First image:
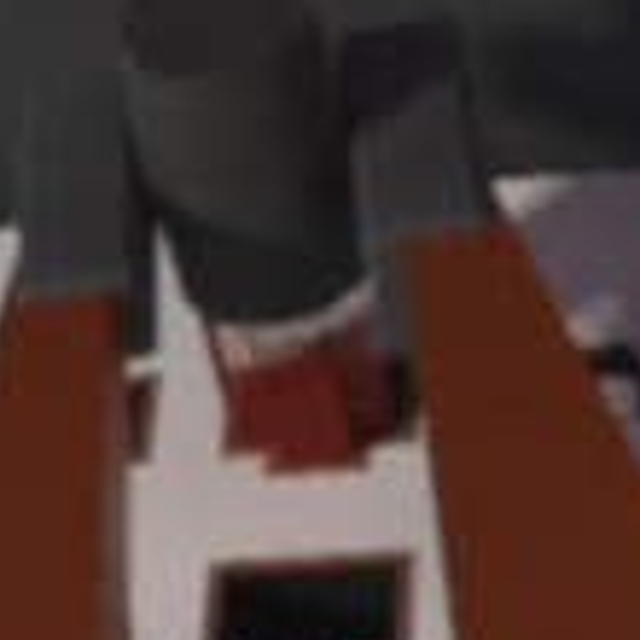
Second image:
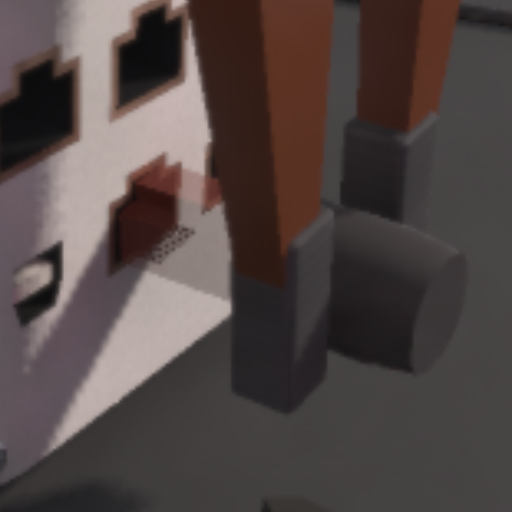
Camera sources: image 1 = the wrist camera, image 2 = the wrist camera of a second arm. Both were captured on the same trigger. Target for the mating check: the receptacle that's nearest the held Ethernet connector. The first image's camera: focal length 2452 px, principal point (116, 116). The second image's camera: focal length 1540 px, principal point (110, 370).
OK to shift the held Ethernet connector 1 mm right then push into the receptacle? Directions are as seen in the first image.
Not yet. Roll the held Ethernet connector 6.5 degrees clockwise, as seen from its tail end. Then make that move, and slide it straight in.
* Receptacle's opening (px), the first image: (320, 404)
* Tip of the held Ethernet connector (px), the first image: (313, 408)
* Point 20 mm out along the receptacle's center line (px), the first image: (269, 200)
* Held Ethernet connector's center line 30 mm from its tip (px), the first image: (233, 90)
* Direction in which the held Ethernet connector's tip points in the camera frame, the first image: [0.22, 0.76, 0.61]
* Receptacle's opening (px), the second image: (144, 218)
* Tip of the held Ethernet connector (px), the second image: (148, 213)
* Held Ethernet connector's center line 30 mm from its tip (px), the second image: (383, 294)
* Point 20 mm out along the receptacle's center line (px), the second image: (296, 271)
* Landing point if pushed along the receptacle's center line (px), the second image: (147, 212)
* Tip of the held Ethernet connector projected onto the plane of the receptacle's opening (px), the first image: (313, 409)
